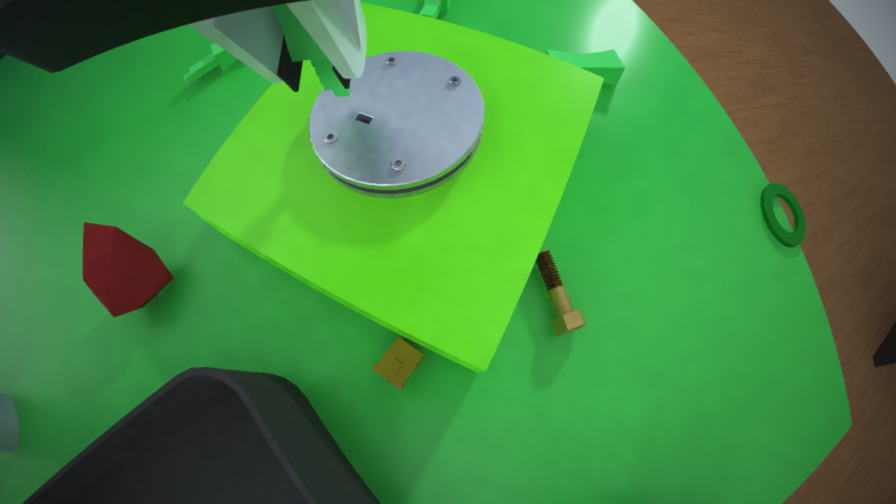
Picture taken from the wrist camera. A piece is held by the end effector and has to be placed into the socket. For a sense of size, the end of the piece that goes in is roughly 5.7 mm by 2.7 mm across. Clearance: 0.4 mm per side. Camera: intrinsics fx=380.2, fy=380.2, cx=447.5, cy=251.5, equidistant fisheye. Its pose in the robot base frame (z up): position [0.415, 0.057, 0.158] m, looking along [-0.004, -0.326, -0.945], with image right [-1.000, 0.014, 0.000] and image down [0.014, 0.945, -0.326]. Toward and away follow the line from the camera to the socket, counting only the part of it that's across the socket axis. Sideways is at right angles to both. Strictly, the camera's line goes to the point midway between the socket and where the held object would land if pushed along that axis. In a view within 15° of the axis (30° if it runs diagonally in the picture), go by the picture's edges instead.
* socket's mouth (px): (363, 118)
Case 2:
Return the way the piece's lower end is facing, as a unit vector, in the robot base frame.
[-0.06, -0.02, -1.00]
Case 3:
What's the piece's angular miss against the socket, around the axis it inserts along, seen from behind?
20 degrees counterclockwise
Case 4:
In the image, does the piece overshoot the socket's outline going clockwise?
No.
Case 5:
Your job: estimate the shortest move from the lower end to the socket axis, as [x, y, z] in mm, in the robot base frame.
[-7.3, 6.6, 0.0]
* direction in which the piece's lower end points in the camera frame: [0.07, 0.30, 0.95]
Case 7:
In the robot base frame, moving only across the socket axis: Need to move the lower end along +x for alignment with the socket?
no
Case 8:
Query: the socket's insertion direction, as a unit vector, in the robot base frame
[0.00, 0.00, -1.00]
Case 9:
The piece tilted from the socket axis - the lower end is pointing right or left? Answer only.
right
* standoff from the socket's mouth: 0.0076 m
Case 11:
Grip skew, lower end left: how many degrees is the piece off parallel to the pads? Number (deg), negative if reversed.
-5
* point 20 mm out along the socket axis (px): (353, 82)
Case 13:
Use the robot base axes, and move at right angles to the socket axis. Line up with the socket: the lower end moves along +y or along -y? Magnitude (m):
+y, 0.0066 m
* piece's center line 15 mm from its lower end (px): (331, 67)
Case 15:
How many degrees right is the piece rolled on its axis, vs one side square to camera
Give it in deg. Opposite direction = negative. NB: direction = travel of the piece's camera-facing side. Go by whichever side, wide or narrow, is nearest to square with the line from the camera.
-32
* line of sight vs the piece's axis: 46°
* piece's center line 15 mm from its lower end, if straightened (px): (334, 66)
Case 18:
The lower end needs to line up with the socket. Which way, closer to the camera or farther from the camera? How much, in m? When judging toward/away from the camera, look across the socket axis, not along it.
closer, 0.0087 m
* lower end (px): (343, 94)
